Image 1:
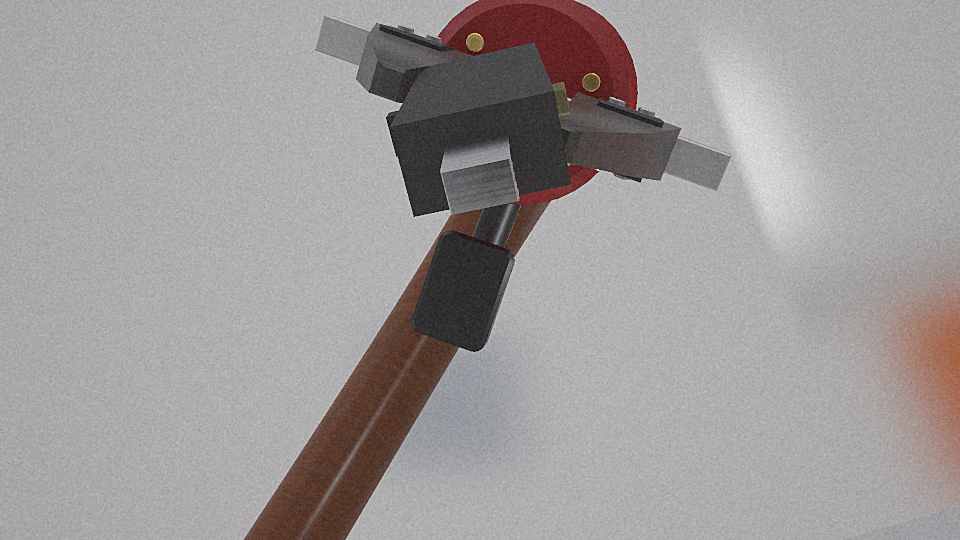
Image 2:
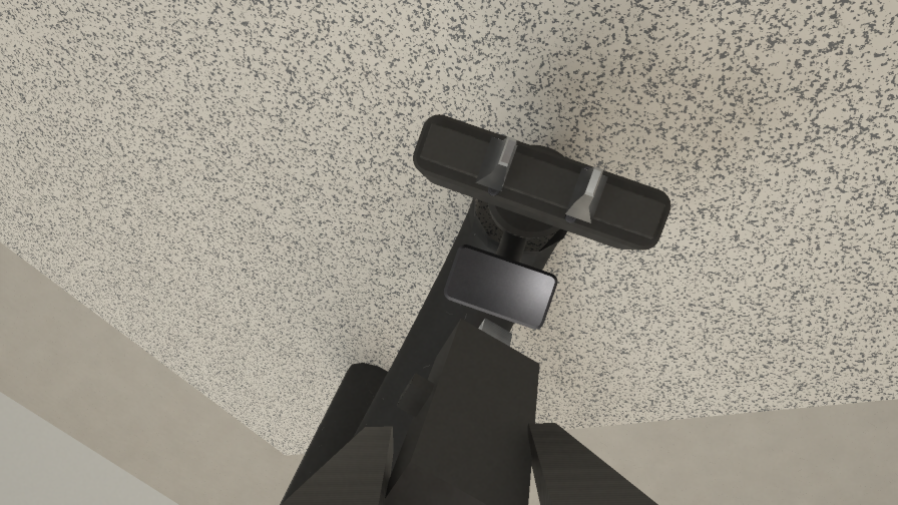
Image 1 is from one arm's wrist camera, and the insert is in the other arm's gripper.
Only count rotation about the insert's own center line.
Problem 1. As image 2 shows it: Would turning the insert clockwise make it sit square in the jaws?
no
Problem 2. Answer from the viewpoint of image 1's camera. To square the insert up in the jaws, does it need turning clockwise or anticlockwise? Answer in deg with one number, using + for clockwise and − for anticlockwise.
29.5
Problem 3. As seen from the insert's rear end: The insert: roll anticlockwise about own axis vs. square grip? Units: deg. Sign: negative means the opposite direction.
-29.5
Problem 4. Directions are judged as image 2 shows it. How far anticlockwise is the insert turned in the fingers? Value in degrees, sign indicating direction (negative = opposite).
-29.5
